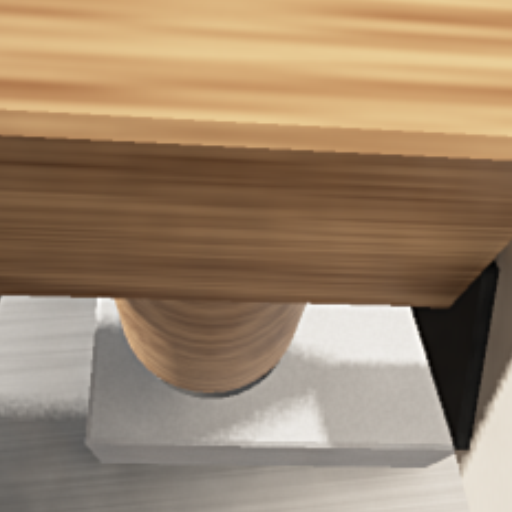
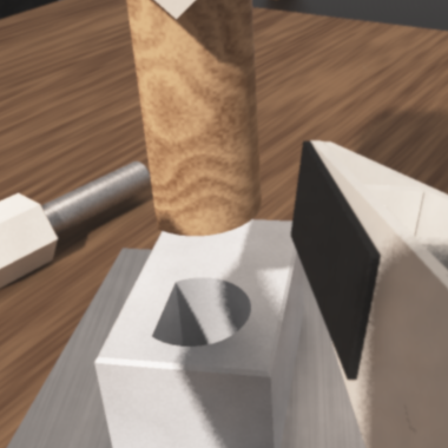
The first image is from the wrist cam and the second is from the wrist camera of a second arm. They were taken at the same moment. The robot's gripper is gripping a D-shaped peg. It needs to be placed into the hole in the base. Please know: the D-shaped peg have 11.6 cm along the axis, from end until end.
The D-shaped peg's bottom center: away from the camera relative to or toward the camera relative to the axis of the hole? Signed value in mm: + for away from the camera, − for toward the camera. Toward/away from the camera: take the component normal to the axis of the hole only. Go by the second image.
-2
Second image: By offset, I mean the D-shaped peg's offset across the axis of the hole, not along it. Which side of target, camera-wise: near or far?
Near.
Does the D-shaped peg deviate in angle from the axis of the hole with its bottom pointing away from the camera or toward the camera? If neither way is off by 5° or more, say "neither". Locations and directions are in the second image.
neither
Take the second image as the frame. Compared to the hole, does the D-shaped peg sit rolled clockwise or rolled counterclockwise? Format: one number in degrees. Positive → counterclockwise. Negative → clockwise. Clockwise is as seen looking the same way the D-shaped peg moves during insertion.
1
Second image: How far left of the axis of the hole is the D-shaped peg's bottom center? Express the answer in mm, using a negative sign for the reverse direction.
-5
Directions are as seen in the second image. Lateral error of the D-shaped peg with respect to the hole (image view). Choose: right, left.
Right
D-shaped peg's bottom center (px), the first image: (211, 304)
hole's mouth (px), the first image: (213, 321)
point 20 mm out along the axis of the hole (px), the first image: (214, 295)
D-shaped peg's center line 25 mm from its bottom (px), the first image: (213, 260)
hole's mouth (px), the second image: (195, 309)
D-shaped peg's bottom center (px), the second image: (202, 205)
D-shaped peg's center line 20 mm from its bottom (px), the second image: (195, 130)
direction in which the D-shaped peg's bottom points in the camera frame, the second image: [0.05, 0.86, 0.52]
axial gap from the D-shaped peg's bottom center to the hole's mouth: 33 mm
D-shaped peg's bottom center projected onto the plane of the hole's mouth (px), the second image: (213, 311)
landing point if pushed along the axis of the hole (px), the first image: (209, 346)
